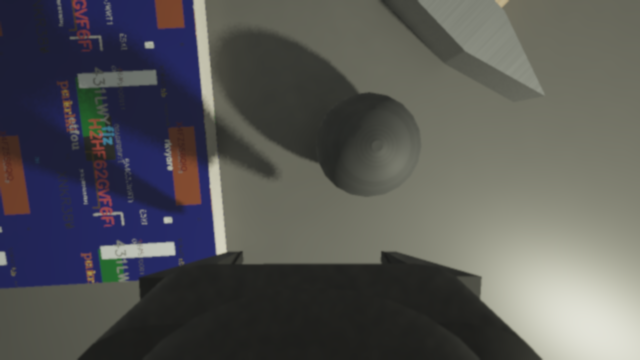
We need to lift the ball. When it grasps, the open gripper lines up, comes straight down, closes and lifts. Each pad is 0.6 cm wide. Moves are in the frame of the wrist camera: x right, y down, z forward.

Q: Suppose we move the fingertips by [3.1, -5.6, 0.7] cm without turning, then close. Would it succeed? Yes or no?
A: Yes

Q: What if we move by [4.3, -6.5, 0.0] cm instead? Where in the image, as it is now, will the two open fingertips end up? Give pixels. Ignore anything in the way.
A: [326, 130] and [463, 131]
